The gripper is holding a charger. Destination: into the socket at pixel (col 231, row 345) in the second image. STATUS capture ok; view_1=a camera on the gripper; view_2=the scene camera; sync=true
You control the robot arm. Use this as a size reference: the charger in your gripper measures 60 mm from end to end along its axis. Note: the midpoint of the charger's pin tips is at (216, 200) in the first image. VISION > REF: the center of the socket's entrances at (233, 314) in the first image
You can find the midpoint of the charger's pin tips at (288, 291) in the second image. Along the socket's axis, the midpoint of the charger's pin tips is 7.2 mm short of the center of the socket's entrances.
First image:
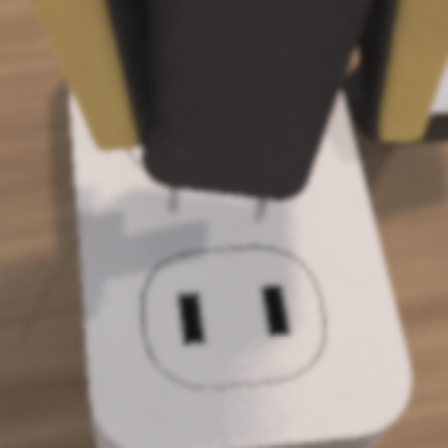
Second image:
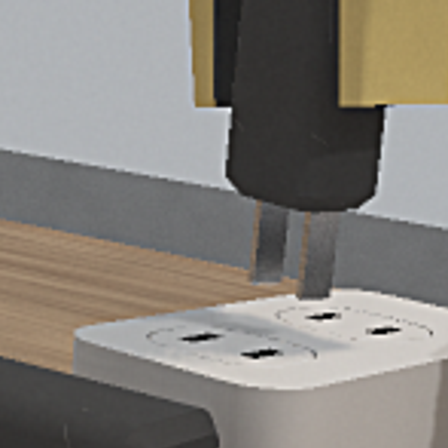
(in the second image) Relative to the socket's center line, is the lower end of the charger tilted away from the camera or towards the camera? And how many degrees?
away, 1°
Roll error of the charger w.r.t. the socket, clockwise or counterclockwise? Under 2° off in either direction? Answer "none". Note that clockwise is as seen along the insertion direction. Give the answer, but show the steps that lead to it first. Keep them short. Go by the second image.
Across its lower end, its midline runs from (273, 292) to (302, 290)
Matched to the socket, that would run from (276, 293) to (299, 290)
So it's rolled about 13° clockwise
Final answer: clockwise
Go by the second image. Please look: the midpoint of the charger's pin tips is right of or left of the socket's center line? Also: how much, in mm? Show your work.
Lower end at (288, 291), socket at (231, 345)
Gap along the axis ≈ 7.2 mm
Pushed straight in, it lands at (284, 333)
Its miss has a component of 51.4 px right
Scale that way ≈ 6.05 px/mm
Offset = 51.4 / 6.05 = 8.5 mm
Final answer: right, 8.5 mm
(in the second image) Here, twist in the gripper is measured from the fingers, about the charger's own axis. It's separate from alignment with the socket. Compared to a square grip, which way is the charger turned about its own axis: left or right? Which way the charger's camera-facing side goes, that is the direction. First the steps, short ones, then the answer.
Across its lower end, its midline runs from (273, 292) to (302, 290)
Square in the fingers, that would run from (275, 293) to (301, 290)
So it's rolled about 5° left
Final answer: left
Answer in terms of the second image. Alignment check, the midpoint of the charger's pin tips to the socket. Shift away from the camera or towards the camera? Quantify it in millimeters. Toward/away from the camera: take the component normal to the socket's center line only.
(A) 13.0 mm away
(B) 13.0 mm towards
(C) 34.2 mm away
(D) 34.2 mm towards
B
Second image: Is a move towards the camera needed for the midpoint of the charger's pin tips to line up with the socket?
yes
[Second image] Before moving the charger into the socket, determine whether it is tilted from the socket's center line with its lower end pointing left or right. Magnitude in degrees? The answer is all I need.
left, 1°
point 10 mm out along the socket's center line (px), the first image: (240, 286)
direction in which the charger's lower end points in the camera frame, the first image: [-0.07, 0.52, 0.85]
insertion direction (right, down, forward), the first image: [-0.06, 0.53, 0.85]
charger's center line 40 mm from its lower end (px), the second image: (314, 51)
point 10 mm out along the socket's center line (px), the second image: (237, 284)
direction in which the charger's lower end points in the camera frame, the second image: [-0.09, 0.97, 0.22]
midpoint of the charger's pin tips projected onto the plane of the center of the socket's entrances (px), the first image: (212, 222)
